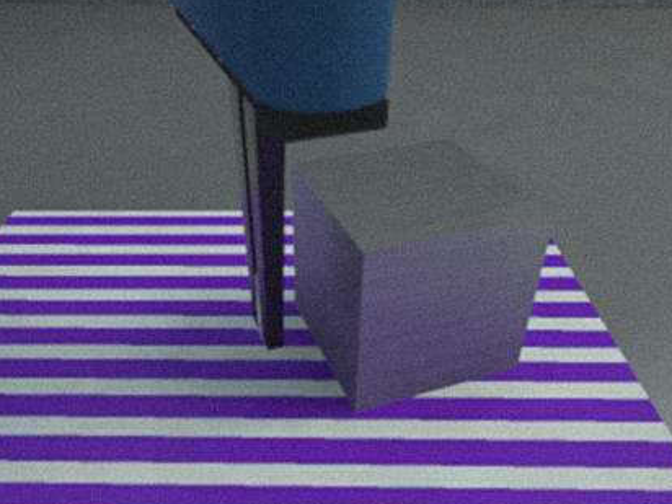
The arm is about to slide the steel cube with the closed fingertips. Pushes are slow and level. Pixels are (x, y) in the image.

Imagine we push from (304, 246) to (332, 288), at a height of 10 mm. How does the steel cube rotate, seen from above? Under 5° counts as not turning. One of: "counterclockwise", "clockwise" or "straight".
counterclockwise
